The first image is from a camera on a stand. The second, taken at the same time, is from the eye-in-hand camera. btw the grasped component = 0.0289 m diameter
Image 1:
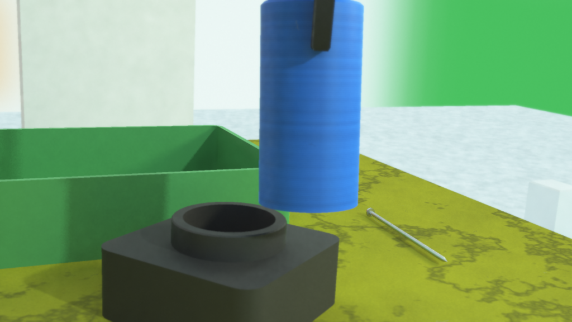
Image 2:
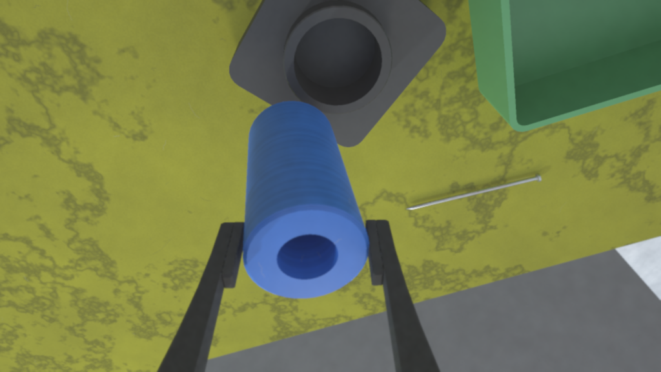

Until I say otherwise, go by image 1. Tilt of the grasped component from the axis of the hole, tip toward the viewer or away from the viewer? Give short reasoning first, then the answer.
If it were straight, the grasped component would be seen about 74° from end-on
It's seen about 79° from end-on
Its back end leans 79 - 74 = 5° away from the viewer, so its tip points toward the viewer
Answer: toward
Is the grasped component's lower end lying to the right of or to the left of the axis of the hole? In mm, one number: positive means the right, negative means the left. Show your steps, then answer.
Tip at [308, 202], hole at [229, 217]
Gap along the axis ≈ 10.3 mm
Pushed straight in, it lands at [306, 235]
Its miss has a component of 77.3 px to the right
Scale that way ≈ 3.27 px/mm
Offset = 77.3 / 3.27 = 23.6 mm
Answer: 23.6
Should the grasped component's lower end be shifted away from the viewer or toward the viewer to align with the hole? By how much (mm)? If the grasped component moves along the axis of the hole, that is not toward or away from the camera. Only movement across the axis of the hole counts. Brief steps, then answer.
Image 1: tip at [308, 202], hole at [229, 217]
Image 2: tip at [291, 141], hole at [338, 64]
Let g be the gap along the axis, d the offset away from image 1's camera, and s the offset to the right in image 1
s ≈ 23.6 mm
In image 1 it looks 5.0 mm out along the axis: 0.95 g + 0.3 d - 0.02 s = 5.0
In image 2 it looks -21.0 mm across the axis (right is positive): 0.96 d - 0.29 s = -21.0
Solving: g = 10.4 mm, d = -14.7 mm
Answer: away, 14.7 mm
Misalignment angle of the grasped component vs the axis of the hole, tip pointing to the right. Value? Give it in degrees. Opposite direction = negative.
2
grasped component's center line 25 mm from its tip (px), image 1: [309, 116]
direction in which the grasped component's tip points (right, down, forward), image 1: [-0.02, 0.99, 0.15]
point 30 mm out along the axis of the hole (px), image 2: [346, 102]
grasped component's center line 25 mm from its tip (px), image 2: [297, 181]
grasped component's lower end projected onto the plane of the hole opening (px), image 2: [292, 126]
